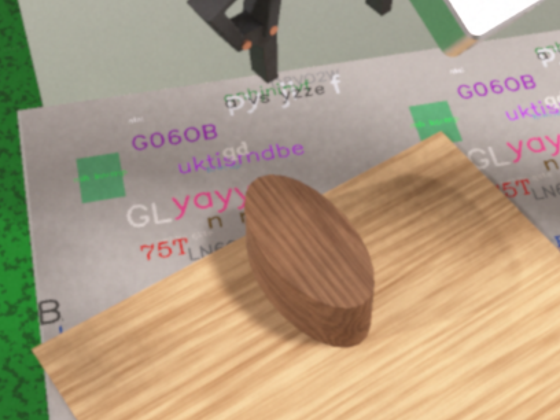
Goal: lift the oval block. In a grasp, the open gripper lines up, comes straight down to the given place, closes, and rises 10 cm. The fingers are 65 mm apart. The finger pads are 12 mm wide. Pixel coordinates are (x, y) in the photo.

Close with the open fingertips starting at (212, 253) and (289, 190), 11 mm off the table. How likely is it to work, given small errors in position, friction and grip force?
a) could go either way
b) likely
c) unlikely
a
